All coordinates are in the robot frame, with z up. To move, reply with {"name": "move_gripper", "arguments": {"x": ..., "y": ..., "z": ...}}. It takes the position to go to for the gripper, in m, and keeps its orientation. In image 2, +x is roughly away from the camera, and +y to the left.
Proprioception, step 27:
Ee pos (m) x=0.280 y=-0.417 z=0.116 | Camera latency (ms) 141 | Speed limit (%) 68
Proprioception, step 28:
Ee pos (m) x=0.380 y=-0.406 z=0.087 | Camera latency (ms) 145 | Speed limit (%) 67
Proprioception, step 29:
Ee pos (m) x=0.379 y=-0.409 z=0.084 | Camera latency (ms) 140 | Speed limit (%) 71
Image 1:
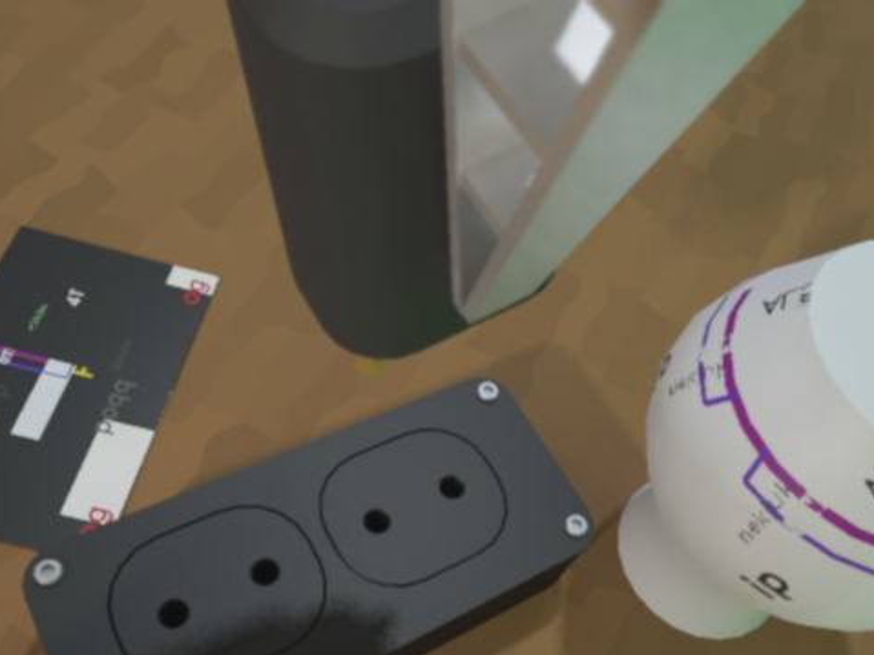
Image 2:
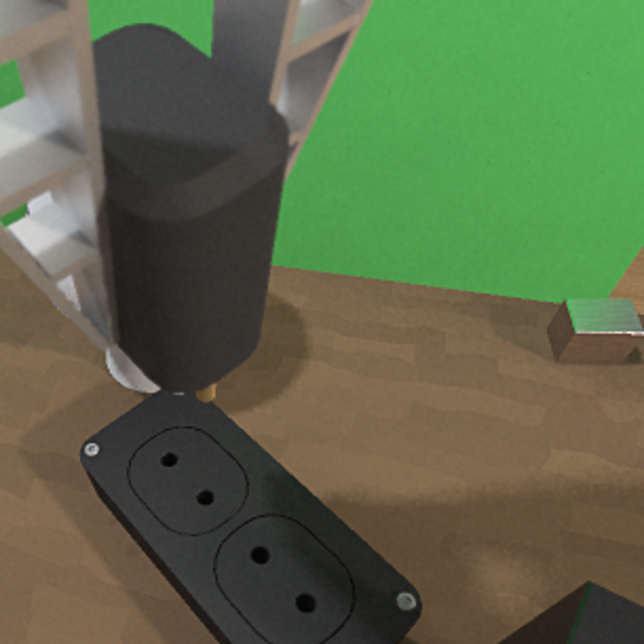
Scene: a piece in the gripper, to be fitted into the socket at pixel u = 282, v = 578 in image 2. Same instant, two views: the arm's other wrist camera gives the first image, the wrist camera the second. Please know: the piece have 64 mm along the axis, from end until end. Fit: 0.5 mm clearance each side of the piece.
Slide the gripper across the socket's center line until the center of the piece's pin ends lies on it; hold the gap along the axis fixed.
{"name": "move_gripper", "arguments": {"x": 0.352, "y": -0.433, "z": 0.084}}
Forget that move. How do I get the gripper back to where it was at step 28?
{"name": "move_gripper", "arguments": {"x": 0.380, "y": -0.406, "z": 0.087}}
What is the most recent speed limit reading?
71%
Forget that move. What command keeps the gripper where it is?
{"name": "move_gripper", "arguments": {"x": 0.379, "y": -0.409, "z": 0.084}}
